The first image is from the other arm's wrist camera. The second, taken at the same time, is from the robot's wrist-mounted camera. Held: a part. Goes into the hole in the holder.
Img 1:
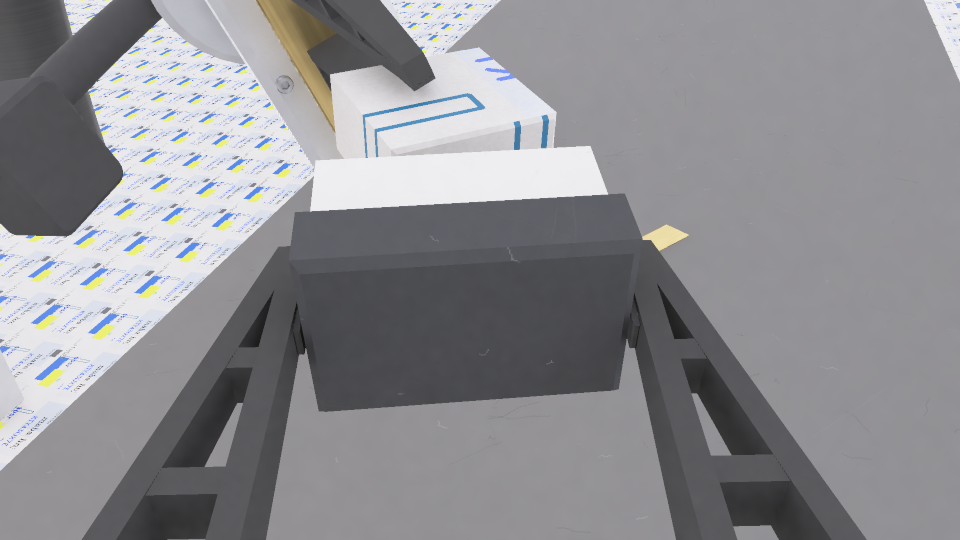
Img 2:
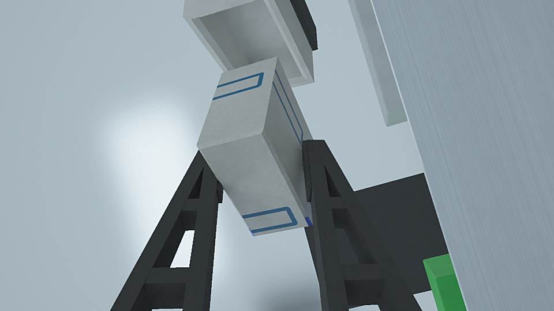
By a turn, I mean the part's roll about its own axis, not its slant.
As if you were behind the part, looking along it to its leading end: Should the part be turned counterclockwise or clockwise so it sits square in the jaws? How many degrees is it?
22.0 deg clockwise
